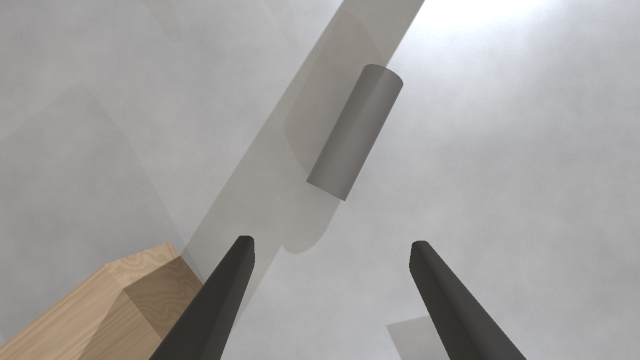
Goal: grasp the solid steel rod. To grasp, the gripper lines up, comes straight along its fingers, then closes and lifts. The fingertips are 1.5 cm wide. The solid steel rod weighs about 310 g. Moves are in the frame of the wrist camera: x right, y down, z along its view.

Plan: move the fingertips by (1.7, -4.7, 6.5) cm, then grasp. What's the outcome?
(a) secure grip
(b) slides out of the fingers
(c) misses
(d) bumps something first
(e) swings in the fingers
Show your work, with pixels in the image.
Open fingertips: (304, 149) and (405, 152)
Their height above the table: 0.7 cm
Way in: clear.
The fingers overlap it by 2.3 cm from their tips.
Width at the pads: 3.2 cm
Once gripped, the pads press on it about 5° from head-on.
Weight: about 310 g
Center of mass: (354, 134)
The pads can hold that.
Answer: a
